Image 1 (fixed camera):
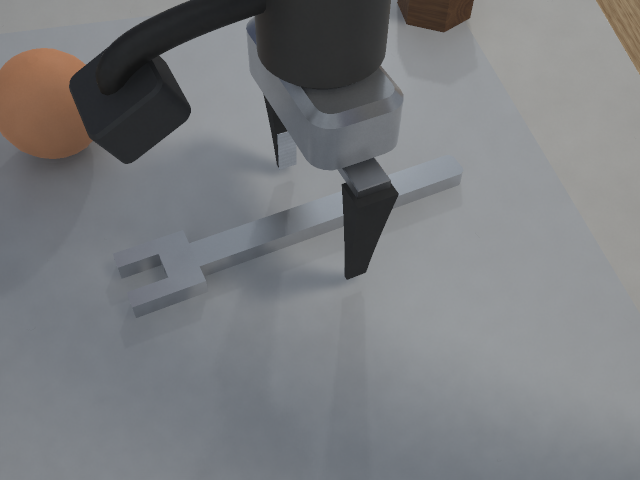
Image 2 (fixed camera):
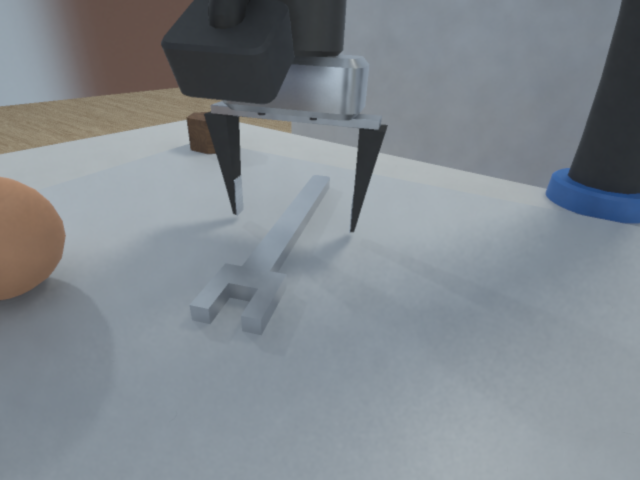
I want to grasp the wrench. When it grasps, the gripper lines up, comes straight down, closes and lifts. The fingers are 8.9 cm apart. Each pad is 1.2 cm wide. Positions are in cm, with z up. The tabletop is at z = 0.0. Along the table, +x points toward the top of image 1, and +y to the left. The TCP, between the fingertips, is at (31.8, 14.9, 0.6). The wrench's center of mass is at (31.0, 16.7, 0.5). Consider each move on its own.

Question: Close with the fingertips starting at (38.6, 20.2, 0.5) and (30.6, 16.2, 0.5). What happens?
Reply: A finger hits the wrench on the way in.

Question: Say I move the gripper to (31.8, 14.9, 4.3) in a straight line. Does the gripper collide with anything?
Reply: No

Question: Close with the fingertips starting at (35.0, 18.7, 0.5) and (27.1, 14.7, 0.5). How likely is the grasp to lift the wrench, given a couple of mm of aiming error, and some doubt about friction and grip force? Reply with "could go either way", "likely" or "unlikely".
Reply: likely

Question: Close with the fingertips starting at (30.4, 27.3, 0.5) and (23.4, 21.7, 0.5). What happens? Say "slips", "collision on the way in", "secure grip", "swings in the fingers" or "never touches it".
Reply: swings in the fingers

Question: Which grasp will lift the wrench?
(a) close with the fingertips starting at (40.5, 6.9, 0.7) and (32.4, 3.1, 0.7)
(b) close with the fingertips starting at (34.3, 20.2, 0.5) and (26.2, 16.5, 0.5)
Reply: (b)

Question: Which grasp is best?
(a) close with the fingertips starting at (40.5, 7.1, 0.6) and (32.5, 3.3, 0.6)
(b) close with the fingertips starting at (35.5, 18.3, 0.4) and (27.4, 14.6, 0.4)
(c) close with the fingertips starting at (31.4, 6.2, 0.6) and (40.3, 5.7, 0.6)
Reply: (b)

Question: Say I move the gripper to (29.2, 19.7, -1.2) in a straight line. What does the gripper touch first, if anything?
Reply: The table

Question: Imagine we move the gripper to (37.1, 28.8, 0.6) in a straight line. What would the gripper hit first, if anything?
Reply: The wrench

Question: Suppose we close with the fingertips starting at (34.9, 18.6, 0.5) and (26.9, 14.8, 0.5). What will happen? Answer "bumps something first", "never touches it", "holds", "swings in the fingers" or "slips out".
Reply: holds

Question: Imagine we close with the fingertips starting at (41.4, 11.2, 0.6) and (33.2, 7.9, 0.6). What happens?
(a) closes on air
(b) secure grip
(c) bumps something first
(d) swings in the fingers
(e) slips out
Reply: d
